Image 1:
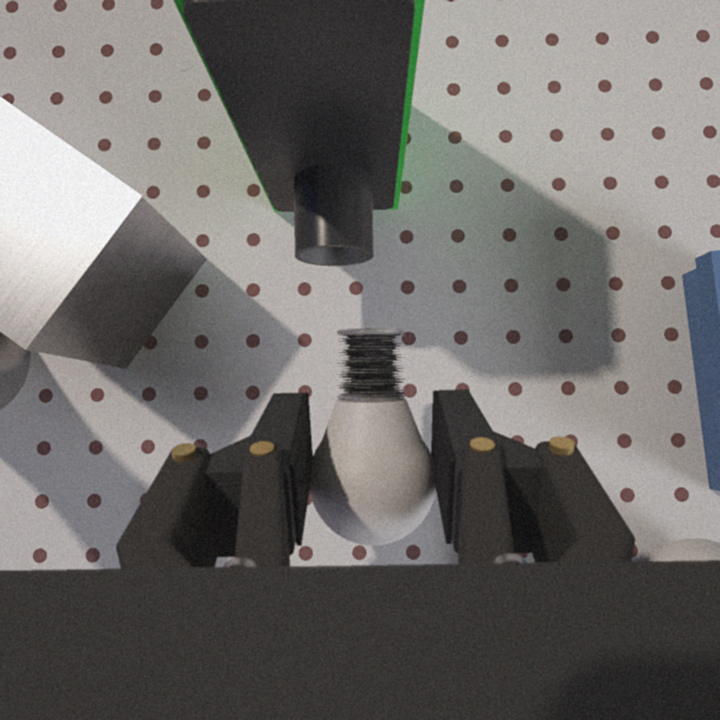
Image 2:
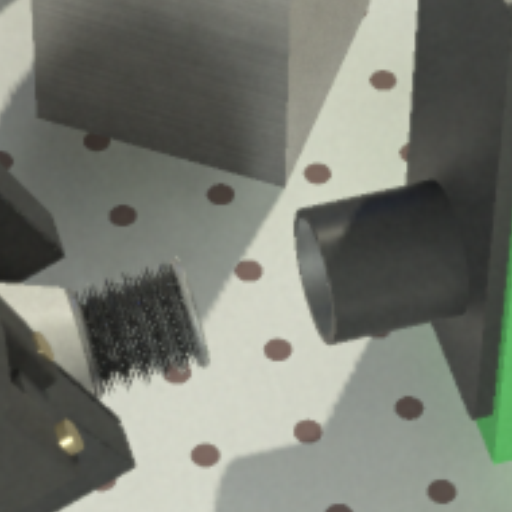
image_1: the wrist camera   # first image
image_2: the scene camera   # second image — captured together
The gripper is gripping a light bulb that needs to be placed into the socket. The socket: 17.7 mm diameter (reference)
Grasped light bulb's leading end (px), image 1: (370, 329)
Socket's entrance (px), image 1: (334, 256)
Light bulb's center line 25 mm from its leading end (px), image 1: (371, 432)
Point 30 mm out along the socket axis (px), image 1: (335, 370)
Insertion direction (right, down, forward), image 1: [-0.02, -1.00, 0.09]
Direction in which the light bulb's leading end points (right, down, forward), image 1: [-0.01, -1.00, -0.02]
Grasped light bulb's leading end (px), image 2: (194, 311)
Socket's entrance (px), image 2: (314, 277)
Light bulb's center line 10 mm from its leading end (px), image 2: (126, 331)
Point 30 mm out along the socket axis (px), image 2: (117, 321)
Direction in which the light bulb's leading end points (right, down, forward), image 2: [0.95, -0.28, 0.13]
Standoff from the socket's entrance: 21.0 mm
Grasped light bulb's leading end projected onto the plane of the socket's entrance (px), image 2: (334, 279)
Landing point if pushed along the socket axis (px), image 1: (369, 243)
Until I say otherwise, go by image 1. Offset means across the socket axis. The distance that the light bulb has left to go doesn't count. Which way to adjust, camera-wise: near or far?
Far.
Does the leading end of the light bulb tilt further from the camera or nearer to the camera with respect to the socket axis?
Nearer
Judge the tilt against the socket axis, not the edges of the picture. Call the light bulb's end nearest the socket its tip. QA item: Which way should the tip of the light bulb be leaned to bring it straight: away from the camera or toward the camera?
The tip should be leaned 7° away from the camera.
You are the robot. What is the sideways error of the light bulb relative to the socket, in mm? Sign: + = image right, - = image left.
+8.9 mm
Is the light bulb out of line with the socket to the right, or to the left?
right
